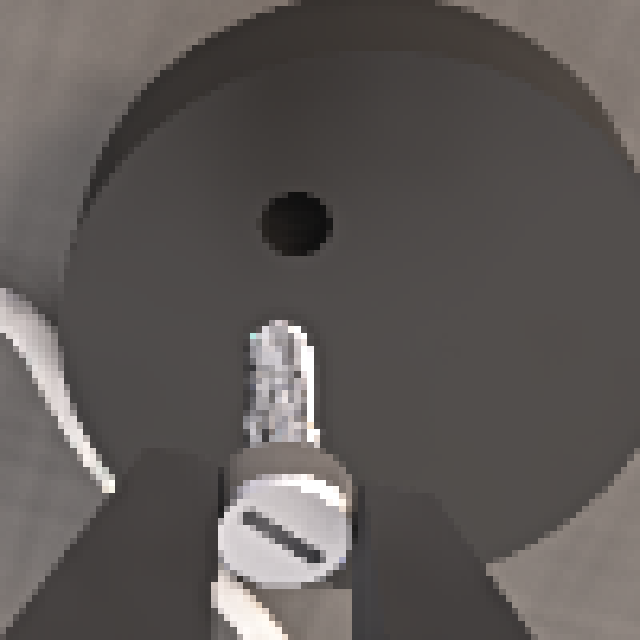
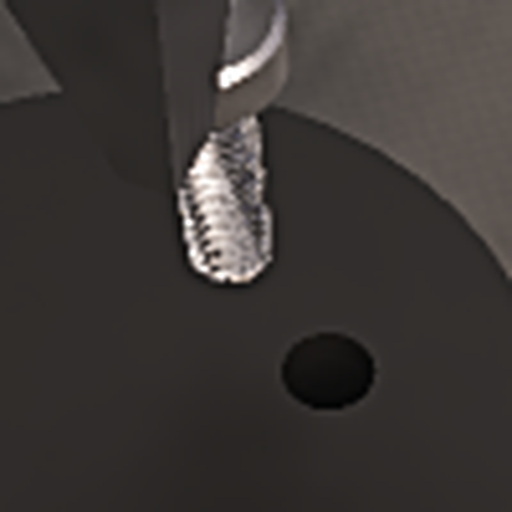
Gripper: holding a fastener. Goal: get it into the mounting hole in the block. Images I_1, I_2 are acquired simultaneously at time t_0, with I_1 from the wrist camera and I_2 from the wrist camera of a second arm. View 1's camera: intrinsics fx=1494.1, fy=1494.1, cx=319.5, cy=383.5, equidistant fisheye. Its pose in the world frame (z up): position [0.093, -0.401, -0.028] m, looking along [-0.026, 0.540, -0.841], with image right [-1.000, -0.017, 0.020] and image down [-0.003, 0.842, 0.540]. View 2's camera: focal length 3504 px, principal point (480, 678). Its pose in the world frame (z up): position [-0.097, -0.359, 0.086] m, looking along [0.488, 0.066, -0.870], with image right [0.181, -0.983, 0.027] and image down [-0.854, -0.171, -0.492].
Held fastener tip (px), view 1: (278, 348)
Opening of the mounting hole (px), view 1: (296, 225)
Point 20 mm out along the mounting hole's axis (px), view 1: (297, 304)
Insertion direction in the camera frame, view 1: [-0.02, -0.54, 0.84]
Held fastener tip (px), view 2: (231, 250)
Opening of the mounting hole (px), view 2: (328, 371)
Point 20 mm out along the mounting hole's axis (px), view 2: (326, 247)
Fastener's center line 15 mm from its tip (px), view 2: (216, 151)
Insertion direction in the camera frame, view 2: [-0.03, 0.49, 0.87]
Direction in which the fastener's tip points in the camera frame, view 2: [0.03, 0.48, 0.87]
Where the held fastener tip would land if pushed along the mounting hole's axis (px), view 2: (236, 337)
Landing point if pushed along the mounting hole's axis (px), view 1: (278, 291)
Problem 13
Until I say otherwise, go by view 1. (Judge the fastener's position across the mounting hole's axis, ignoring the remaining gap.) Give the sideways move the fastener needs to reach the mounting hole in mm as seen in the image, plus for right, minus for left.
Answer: +2.2 mm
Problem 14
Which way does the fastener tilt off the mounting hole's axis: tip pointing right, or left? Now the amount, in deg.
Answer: Left, 1 degree
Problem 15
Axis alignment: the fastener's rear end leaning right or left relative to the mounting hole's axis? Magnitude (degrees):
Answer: Right, 1 degree
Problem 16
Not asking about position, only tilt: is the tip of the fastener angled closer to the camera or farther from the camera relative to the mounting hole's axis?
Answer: Closer
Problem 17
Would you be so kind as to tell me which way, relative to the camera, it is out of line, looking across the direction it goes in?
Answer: Away from the camera
